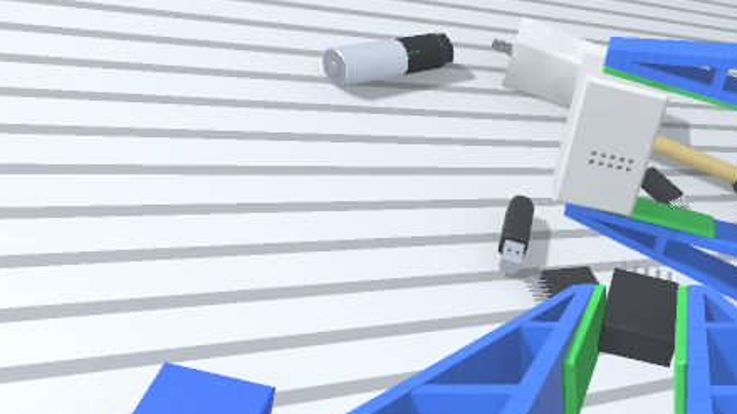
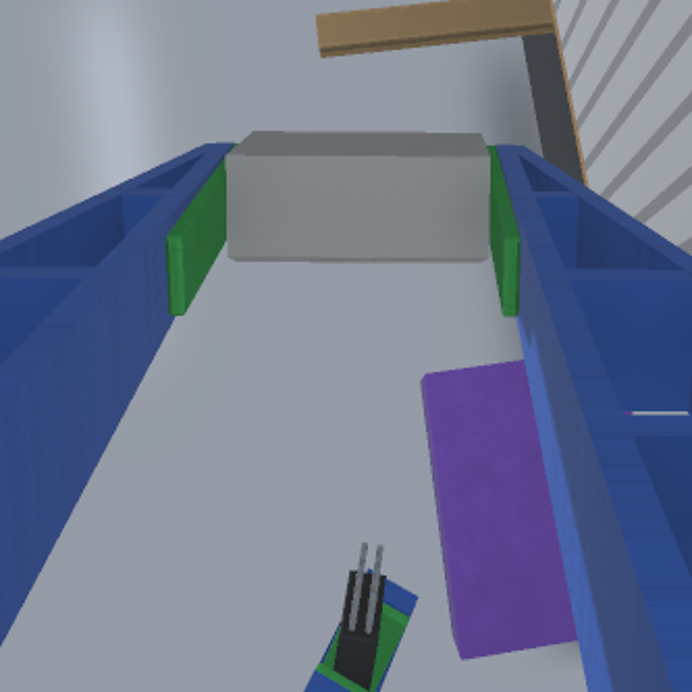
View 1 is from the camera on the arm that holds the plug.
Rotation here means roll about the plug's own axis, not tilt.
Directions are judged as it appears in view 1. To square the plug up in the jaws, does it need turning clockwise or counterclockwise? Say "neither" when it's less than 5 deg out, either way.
counterclockwise

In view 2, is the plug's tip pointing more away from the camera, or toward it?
toward
